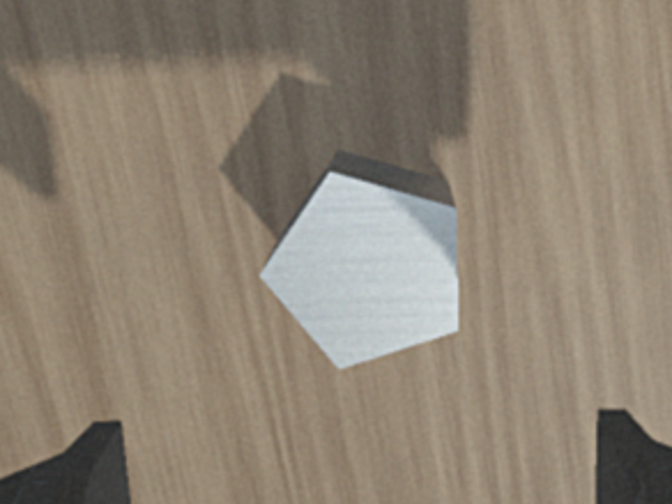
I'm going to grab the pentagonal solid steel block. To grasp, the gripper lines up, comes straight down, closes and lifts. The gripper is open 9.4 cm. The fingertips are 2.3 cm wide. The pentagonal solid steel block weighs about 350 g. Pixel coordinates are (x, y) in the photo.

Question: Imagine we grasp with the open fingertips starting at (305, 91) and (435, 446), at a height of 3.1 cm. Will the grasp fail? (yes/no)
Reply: yes
